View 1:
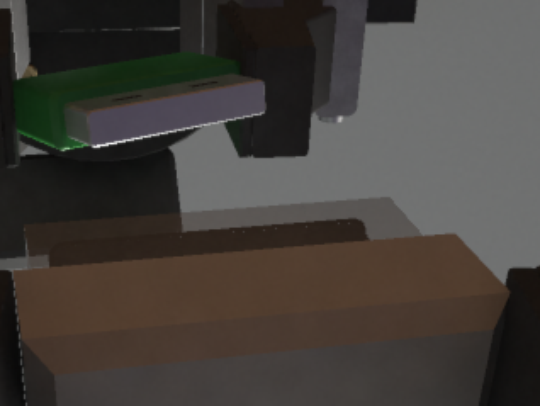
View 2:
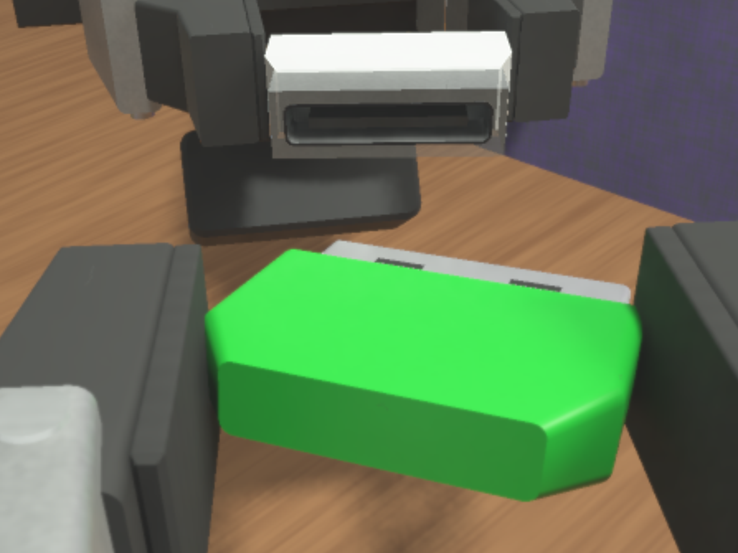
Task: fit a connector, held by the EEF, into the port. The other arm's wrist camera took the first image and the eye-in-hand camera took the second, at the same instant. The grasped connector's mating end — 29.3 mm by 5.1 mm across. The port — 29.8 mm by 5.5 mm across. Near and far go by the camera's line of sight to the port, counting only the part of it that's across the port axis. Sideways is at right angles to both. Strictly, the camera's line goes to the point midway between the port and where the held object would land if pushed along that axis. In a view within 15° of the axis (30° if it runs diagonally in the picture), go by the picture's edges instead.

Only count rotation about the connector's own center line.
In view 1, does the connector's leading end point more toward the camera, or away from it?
toward
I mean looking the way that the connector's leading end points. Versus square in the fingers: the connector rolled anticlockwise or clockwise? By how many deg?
clockwise, 4°
